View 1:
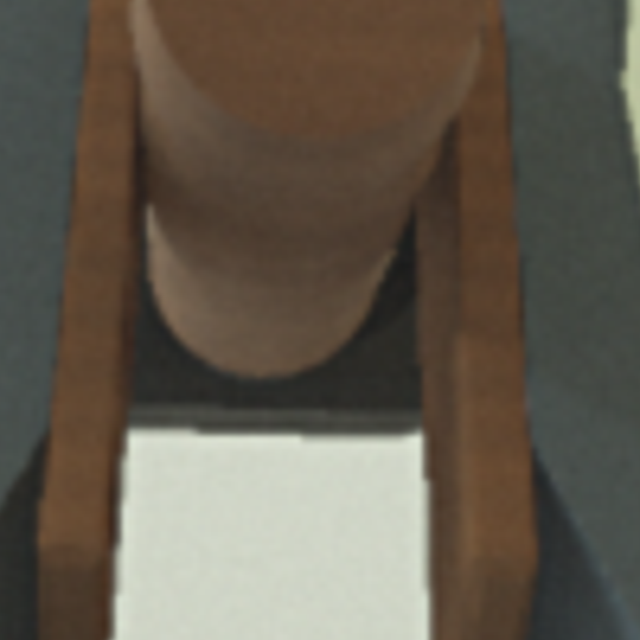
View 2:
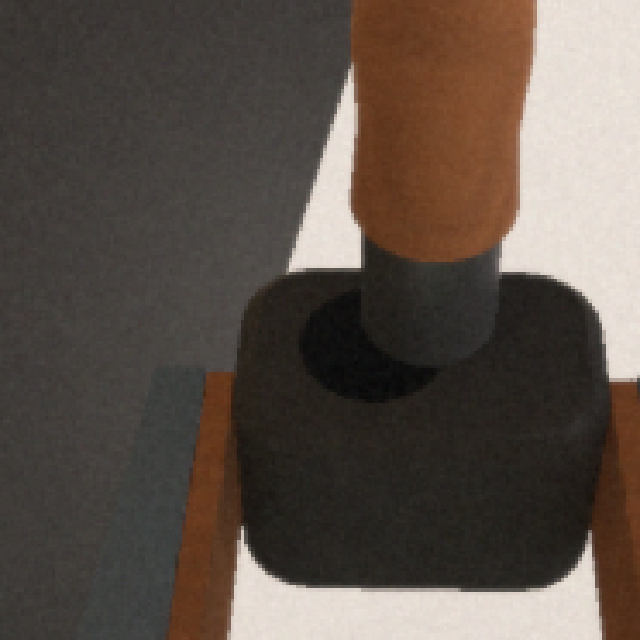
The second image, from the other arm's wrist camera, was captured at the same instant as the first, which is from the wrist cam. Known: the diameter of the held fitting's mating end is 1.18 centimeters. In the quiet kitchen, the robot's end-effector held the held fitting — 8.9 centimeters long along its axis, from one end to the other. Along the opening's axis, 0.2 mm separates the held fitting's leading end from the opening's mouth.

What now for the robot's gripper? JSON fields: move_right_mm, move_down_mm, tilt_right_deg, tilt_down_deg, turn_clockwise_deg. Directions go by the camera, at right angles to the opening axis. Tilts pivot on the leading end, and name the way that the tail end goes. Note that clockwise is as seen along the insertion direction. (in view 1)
{"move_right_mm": 4.8, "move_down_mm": -2.9, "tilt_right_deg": 0, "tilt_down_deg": 0, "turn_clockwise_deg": 0}
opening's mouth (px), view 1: (333, 242)
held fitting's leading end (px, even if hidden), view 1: (259, 287)
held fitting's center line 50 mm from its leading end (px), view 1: (283, 150)
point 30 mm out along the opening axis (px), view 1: (358, 162)
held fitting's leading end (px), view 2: (428, 316)
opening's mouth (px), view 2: (373, 343)
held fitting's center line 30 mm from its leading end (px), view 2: (442, 49)
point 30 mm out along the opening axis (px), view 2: (378, 75)
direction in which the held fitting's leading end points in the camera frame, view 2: [-0.03, 0.76, 0.65]
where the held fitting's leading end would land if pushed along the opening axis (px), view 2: (428, 317)
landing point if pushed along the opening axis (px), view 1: (259, 287)
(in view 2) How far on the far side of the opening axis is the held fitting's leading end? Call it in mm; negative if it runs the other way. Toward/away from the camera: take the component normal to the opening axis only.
3.1
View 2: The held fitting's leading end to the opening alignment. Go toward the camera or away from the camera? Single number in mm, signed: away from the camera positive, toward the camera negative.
-3.1
